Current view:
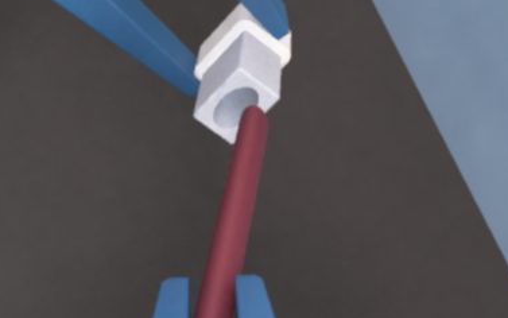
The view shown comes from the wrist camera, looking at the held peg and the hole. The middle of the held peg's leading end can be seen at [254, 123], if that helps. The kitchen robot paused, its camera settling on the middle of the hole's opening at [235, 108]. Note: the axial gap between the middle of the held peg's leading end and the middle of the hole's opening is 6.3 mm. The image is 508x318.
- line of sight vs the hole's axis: 33 degrees
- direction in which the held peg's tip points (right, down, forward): [0.15, -0.57, 0.81]
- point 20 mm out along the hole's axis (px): [225, 183]
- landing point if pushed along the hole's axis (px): [256, 102]
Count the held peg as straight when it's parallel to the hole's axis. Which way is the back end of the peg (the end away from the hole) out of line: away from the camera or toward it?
Away from the camera
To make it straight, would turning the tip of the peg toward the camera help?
No
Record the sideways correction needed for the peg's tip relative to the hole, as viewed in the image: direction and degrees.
Left, 4°
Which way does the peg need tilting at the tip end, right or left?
Left
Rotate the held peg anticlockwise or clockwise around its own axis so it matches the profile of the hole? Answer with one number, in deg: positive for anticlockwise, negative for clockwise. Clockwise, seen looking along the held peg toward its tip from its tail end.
-39
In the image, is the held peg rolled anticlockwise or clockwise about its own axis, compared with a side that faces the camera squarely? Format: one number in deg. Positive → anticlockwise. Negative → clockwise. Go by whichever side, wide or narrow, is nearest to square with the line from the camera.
+9
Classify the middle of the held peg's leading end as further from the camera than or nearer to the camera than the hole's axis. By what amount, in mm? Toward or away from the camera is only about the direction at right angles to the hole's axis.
nearer, 1.6 mm
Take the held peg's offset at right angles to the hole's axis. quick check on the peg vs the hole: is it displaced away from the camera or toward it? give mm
toward the camera, 1.6 mm
